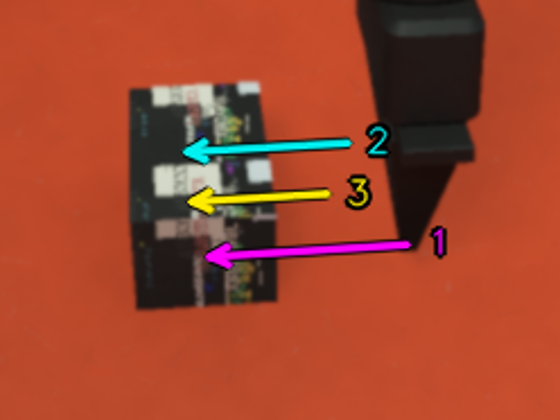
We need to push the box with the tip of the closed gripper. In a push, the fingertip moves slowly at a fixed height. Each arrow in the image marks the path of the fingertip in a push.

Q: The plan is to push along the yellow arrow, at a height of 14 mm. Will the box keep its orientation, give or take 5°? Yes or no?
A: Yes
